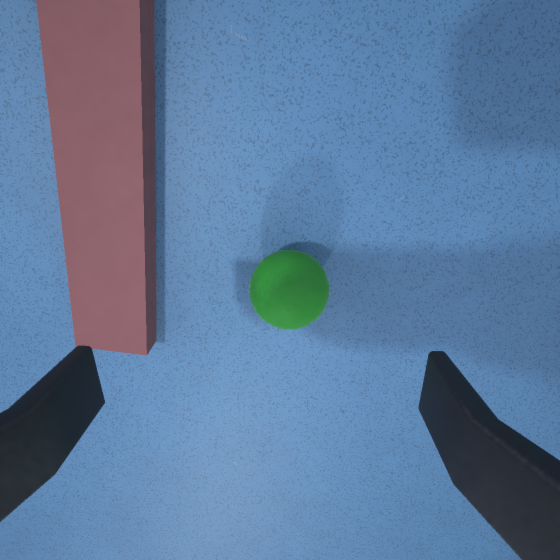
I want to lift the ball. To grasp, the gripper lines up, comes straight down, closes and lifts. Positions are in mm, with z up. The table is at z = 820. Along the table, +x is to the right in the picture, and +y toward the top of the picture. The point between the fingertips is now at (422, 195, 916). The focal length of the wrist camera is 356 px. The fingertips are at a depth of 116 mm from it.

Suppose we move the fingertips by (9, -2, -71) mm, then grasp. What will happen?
It's held firmly, and lifts cleanly.

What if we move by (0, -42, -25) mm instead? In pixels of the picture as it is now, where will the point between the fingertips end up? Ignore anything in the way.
(265, 421)

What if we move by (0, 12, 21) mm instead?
(250, 392)

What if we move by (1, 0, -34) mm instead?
(268, 326)

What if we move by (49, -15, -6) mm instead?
(400, 405)
